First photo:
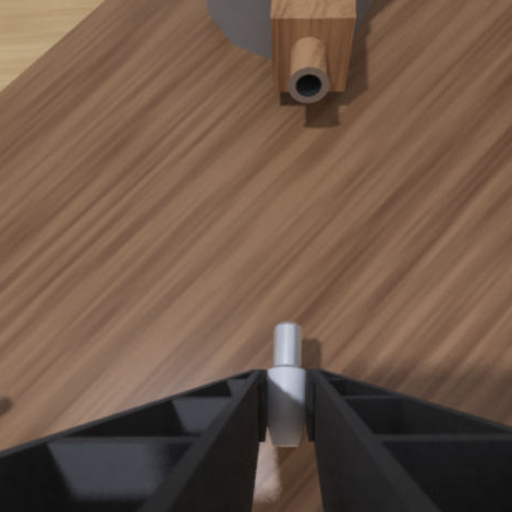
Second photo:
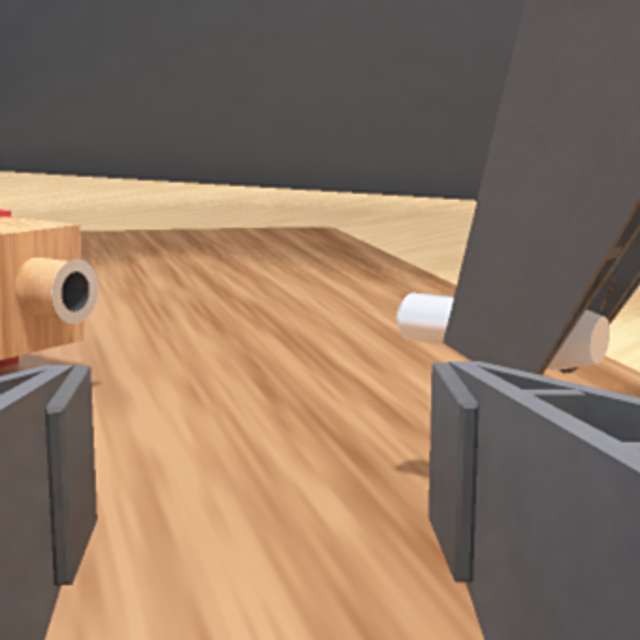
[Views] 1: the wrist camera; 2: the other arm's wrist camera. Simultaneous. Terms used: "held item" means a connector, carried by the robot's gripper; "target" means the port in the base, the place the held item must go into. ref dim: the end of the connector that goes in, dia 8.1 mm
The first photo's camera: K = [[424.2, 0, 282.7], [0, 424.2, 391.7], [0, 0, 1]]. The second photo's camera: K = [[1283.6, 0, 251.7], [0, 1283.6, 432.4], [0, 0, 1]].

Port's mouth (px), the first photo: (308, 85)
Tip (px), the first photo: (288, 324)
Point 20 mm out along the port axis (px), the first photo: (309, 138)
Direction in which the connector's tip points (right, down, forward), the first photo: [0.03, -0.99, 0.17]
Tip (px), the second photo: (405, 316)
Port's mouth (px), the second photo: (75, 291)
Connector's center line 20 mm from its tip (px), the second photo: (511, 329)
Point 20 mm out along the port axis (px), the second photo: (145, 301)
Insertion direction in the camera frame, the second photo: [-0.80, -0.17, 0.58]
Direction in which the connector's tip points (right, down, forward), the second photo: [-0.78, -0.16, 0.60]
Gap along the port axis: 85 mm
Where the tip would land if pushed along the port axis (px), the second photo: (51, 269)
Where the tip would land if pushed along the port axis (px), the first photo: (288, 71)

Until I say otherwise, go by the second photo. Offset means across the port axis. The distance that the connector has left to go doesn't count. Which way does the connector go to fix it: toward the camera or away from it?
Away from the camera, 8 mm.

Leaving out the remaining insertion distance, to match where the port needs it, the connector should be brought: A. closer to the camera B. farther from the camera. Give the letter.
B

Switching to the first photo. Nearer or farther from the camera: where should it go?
farther

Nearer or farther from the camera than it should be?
nearer
